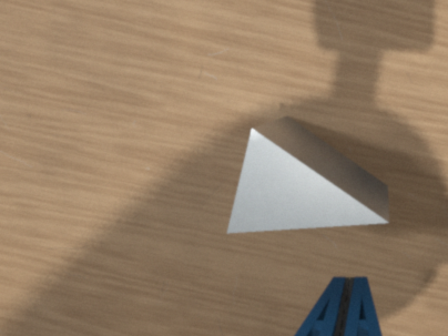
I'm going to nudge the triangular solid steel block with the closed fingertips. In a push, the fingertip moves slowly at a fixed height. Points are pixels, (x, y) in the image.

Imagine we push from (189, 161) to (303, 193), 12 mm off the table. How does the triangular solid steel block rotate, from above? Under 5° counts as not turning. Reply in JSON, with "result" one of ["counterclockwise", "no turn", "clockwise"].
{"result": "counterclockwise"}
